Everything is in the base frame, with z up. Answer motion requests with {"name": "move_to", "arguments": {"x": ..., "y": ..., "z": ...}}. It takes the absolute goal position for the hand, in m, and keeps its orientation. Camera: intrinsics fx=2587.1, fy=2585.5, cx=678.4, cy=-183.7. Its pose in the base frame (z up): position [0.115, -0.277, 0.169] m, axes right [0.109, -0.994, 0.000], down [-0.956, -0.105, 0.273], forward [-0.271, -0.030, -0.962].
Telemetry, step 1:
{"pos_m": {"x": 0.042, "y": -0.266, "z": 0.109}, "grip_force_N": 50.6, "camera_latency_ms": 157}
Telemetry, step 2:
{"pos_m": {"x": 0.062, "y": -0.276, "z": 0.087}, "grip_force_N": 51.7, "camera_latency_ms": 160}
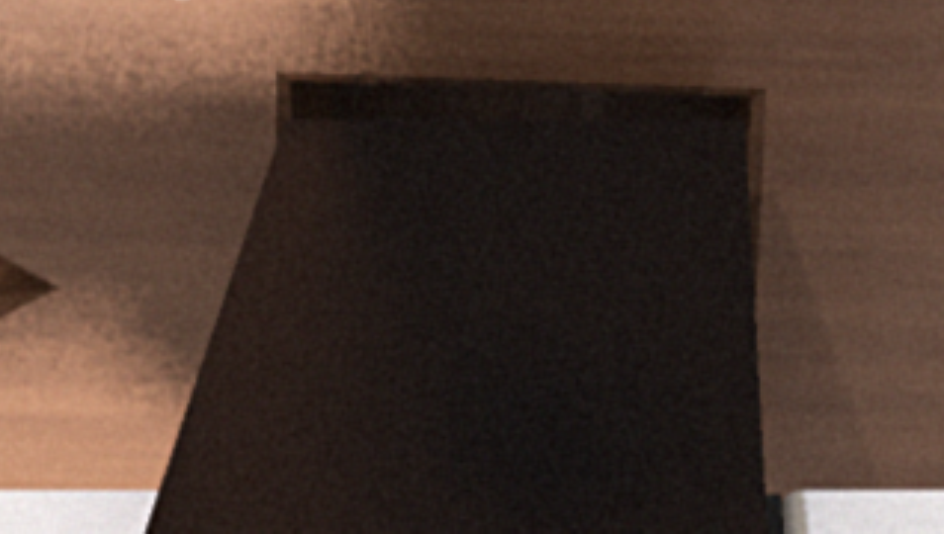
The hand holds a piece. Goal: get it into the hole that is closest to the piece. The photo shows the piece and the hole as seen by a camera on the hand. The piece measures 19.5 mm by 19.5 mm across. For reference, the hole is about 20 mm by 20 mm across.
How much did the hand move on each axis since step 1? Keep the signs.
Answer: {"x": 0.020, "y": -0.010, "z": -0.022}
